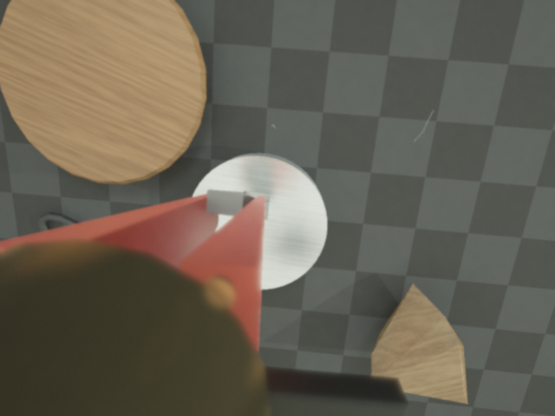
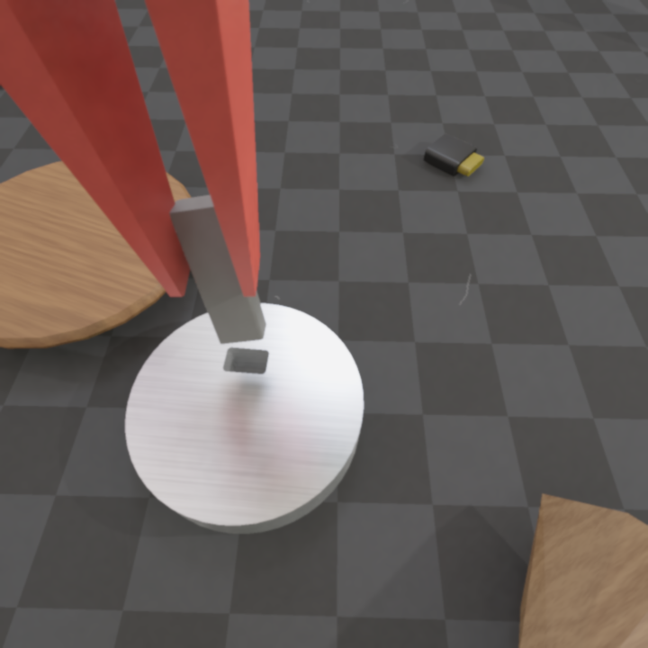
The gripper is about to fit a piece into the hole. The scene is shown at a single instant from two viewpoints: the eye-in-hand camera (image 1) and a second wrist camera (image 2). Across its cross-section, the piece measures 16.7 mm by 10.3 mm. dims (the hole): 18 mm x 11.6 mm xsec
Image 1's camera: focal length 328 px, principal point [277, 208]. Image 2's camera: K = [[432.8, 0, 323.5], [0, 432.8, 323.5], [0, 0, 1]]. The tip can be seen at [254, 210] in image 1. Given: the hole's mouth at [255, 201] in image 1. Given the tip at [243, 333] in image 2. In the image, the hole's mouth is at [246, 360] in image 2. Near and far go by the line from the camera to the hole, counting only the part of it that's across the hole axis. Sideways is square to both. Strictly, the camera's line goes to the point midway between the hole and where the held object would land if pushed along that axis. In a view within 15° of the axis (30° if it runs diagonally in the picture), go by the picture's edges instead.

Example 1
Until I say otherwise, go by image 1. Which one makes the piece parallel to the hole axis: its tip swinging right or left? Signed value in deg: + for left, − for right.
15

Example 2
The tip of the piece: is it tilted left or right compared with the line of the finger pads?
Right

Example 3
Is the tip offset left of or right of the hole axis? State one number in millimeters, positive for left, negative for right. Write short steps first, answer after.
Tip at [254, 210], hole at [255, 201]
Gap along the axis ≈ 21.1 mm
Pushed straight in, it lands at [258, 201]
Its miss has a component of 3.1 px right
Scale that way ≈ 1.56 px/mm
Offset = 3.1 / 1.56 = 2.0 mm
Answer: -2.0

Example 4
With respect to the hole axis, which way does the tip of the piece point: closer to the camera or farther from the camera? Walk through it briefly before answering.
Tip at [254, 210]
50 mm back along its center line: [225, 202]
If it were straight, that would be at [240, 240]
The difference has a component of 25.1 px closer to the camera
At about 2.18 px/mm, that's 25.1 / 2.18 = 11.5 mm
Its back end leans asin(11.5 / 50) = 13° that way, so its tip points farther from the camera
Answer: Farther
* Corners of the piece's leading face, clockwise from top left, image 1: [241, 200], [269, 202], [267, 220], [240, 218]
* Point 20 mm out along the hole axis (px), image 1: [251, 209]
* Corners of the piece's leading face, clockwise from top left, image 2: [224, 327], [267, 322], [263, 339], [219, 344]
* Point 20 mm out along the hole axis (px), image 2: [238, 334]
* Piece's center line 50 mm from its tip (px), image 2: [199, 206]
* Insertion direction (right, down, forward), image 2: [0.00, 0.55, 0.83]
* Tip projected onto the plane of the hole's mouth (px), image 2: [251, 360]

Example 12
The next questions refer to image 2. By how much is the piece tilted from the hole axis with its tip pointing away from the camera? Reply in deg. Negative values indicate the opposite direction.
-20

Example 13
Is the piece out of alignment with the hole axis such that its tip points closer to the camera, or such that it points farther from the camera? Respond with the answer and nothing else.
Closer

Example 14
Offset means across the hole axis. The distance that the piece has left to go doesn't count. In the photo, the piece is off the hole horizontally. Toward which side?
The right side
